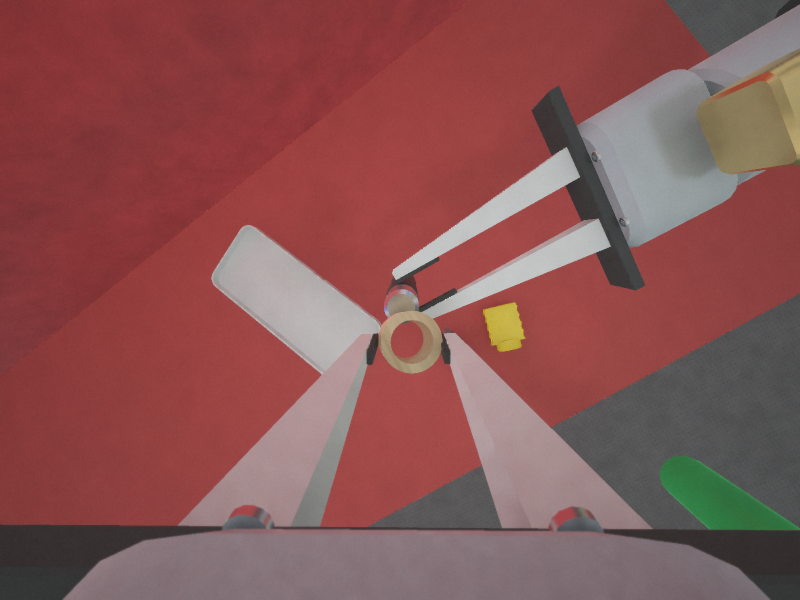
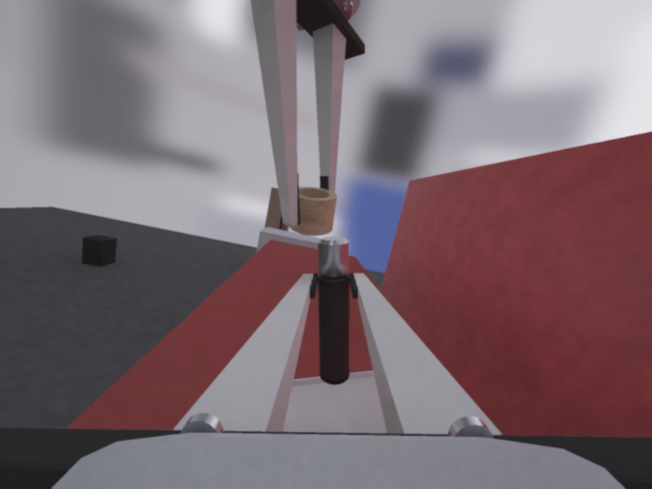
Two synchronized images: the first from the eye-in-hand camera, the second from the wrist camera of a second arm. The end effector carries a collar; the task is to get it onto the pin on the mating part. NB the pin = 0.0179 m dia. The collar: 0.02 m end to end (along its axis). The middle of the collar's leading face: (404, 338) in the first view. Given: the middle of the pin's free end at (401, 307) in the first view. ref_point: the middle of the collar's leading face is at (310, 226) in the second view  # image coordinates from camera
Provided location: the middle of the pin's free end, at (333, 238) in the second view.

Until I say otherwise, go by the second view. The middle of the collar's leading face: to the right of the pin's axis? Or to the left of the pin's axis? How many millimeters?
left, 13.1 mm
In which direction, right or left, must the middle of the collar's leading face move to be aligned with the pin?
right
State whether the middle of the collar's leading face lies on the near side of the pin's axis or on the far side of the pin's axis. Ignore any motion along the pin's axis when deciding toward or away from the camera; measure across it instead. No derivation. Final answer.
far side
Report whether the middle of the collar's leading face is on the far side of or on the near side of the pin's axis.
far side
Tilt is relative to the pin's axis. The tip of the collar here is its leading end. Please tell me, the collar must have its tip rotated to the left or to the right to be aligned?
To the right.
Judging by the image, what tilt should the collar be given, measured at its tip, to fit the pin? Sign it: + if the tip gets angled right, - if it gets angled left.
7°
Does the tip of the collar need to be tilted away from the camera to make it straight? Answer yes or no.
no
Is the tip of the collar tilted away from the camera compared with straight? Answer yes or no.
yes
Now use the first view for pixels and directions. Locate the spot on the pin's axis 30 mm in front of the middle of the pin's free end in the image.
(399, 323)
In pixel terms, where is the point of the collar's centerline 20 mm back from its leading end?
(412, 341)
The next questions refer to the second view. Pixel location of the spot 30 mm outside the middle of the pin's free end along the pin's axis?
(332, 185)
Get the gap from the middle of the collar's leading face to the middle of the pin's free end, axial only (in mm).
6.3 mm
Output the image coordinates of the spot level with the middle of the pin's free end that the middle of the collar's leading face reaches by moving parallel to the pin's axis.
(311, 237)
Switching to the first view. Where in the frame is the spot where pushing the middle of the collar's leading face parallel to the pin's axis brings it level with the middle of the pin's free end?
(405, 334)
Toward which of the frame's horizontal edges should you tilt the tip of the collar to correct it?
Toward the top edge
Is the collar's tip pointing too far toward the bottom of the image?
Yes
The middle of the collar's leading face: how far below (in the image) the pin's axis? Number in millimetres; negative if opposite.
14.3
